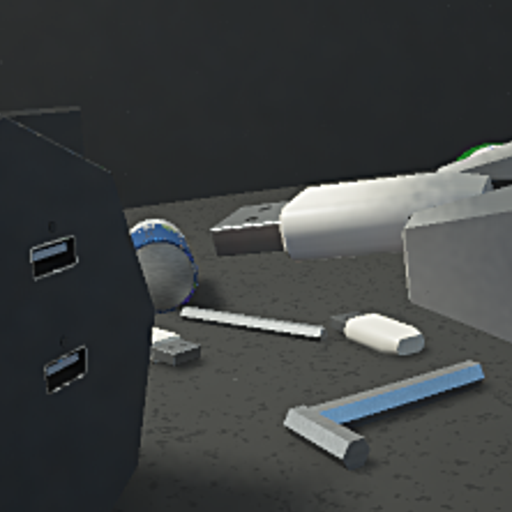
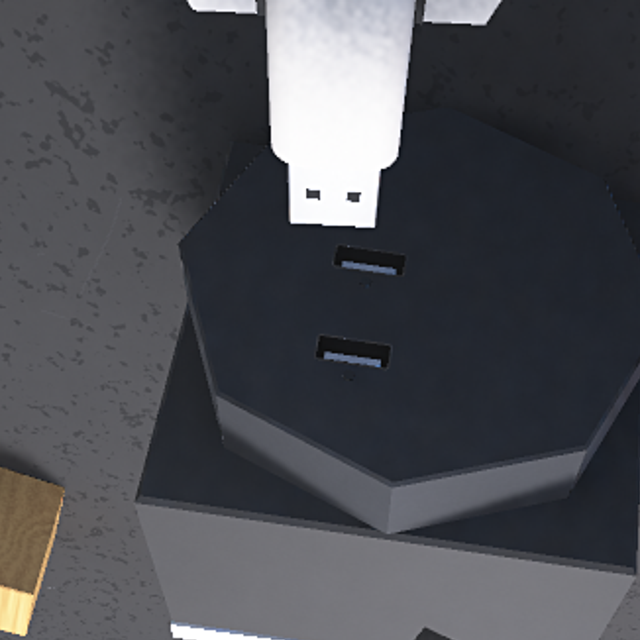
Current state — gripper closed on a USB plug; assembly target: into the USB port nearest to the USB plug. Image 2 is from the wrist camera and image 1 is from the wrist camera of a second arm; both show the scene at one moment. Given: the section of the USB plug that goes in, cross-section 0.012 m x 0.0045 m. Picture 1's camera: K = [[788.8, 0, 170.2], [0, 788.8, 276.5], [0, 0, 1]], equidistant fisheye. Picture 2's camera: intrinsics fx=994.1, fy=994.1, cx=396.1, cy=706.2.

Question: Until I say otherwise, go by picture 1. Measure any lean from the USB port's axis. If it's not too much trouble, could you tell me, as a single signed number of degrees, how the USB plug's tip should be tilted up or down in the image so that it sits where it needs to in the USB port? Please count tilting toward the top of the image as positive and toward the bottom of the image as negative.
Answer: +6°
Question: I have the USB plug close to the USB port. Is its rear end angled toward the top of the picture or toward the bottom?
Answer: Top
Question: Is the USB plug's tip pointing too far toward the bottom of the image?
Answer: Yes
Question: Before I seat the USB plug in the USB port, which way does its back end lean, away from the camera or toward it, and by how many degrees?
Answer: Toward the camera, by 3 degrees.
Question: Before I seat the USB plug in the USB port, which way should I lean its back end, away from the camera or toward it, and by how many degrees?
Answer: Away from the camera, by 3 degrees.
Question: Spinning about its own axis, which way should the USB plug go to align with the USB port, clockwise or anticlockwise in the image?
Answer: It should go clockwise.
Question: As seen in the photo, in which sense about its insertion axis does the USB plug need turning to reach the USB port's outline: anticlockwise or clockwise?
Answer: clockwise
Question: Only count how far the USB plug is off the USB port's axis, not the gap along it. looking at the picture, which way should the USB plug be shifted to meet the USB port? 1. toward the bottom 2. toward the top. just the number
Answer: 1
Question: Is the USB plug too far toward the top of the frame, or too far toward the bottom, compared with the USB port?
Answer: Too far toward the top
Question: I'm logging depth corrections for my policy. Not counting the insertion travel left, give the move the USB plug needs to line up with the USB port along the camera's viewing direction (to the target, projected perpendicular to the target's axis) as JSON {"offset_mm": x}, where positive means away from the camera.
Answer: {"offset_mm": -2.3}
